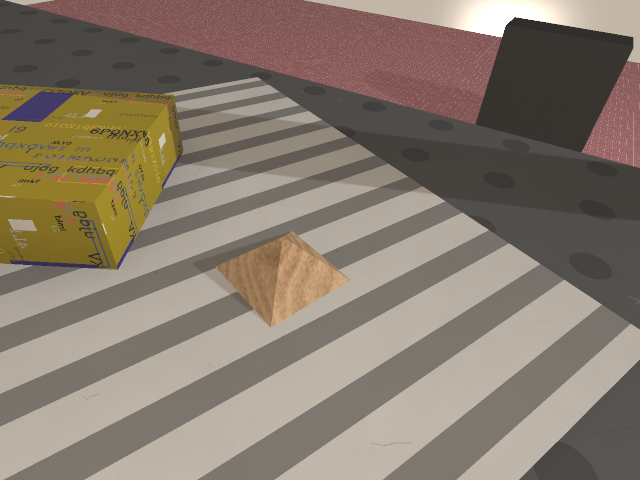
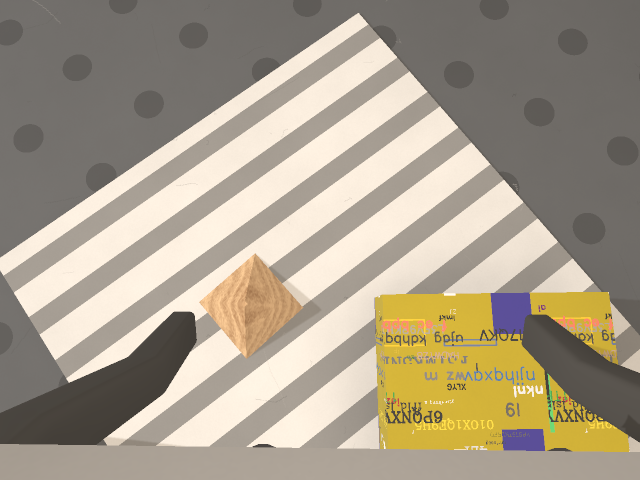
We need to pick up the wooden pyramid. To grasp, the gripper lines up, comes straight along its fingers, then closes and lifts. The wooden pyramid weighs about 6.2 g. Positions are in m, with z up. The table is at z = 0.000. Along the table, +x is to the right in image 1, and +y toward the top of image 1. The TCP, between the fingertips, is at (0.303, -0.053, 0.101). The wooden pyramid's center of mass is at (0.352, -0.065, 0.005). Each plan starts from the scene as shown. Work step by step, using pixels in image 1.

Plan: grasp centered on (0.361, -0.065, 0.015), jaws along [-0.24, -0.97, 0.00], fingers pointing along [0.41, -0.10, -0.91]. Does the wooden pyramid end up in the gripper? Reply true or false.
Open fingertips: (263, 347) and (331, 182)
Their height above the table: 0.015 m
Way in: clear.
The fingers overlap it by 0.007 m from their tips.
They meet a corner or a slope.
That's too steep for friction to hold.
Answer: false

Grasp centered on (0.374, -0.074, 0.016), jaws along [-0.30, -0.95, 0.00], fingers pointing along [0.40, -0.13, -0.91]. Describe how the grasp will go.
Open fingertips: (294, 370) and (368, 194)
Their height above the table: 0.016 m
Way in: clear.
Between the pads: nothing. They close 0.007 m to the side of it.
Answer: The fingers miss it, and close on air.
